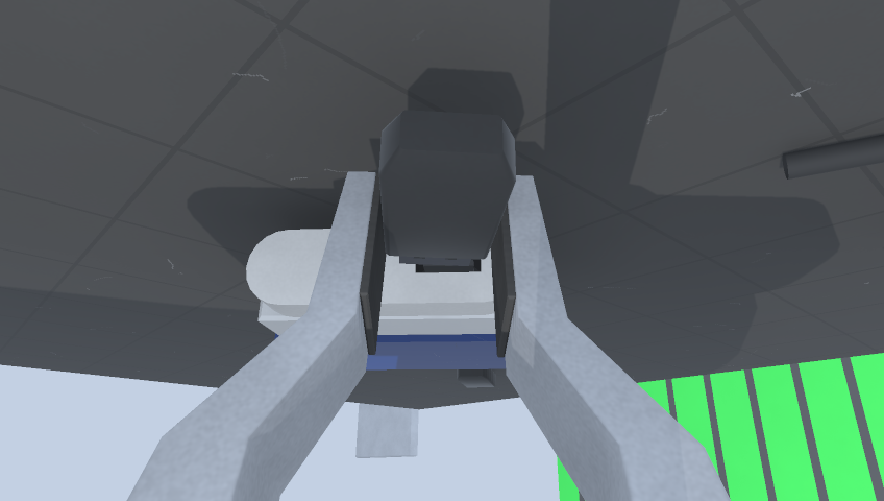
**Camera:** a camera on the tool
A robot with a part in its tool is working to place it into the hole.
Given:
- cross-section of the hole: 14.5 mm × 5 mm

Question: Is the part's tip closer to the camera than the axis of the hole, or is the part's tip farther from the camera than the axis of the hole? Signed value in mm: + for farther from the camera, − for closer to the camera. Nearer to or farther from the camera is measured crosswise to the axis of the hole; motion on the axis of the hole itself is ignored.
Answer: -2.1
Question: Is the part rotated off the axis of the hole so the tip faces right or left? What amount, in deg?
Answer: left, 8°
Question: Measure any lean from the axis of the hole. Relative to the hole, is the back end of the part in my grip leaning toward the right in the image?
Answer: Yes
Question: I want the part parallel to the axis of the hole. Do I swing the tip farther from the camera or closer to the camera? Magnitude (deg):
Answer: closer, 2°
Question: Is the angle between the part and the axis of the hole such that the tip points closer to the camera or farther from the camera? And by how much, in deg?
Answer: farther, 2°
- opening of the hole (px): (448,261)
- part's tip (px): (434,254)
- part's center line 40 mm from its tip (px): (449,149)
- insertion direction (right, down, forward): [0.07, 0.37, 0.93]
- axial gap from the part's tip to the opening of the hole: 10.8 mm
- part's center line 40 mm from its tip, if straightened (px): (408,148)
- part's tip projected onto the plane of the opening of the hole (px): (438,272)
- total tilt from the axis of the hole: 8°
